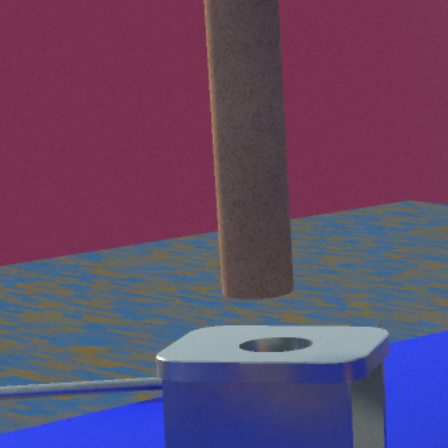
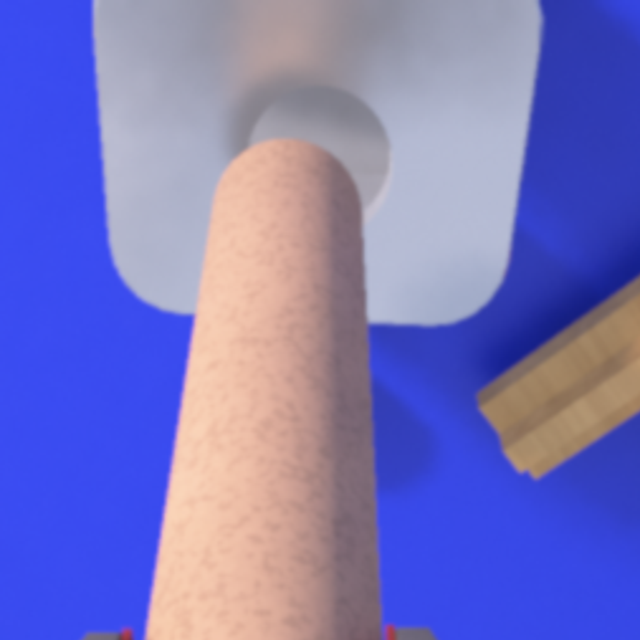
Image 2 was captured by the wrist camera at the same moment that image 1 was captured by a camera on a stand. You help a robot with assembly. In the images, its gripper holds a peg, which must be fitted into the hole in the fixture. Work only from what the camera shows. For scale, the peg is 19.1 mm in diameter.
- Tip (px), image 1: (258, 290)
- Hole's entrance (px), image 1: (276, 344)
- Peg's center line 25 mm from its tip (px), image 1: (252, 200)
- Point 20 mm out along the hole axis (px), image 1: (273, 272)
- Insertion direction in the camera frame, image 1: [0.01, 0.98, 0.18]
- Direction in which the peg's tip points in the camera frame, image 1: [0.01, 0.97, 0.24]
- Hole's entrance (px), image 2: (319, 166)
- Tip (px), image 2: (287, 217)
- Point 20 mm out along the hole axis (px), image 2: (318, 219)
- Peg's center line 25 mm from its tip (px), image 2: (282, 310)
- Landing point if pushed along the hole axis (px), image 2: (290, 178)
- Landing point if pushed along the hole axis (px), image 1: (260, 345)
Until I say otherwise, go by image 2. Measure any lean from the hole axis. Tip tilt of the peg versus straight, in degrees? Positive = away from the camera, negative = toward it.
-4°
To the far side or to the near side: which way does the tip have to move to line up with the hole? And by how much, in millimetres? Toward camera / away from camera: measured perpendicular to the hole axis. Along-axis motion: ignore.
1.7 mm to the near side
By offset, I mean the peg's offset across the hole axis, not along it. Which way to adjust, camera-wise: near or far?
Near.
